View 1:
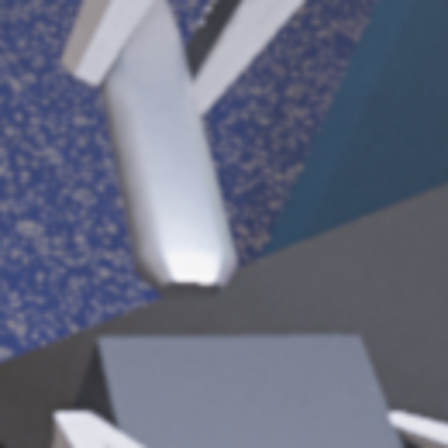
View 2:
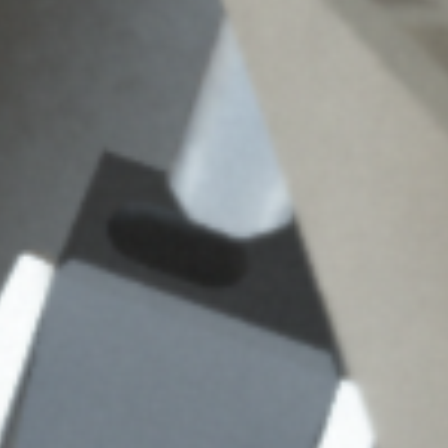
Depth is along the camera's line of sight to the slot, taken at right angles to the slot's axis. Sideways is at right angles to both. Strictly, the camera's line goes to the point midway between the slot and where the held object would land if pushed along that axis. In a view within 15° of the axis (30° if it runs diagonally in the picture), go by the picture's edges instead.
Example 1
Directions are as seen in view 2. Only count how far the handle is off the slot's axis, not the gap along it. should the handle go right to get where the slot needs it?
no
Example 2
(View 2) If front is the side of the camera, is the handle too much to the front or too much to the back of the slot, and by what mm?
Too much to the front, 3.8 mm.
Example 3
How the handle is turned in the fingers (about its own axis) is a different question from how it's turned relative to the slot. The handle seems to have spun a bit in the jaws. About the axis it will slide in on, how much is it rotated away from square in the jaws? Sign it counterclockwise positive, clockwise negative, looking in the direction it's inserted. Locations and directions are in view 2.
-25°
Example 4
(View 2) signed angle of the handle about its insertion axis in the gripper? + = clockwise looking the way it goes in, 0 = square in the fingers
+25°
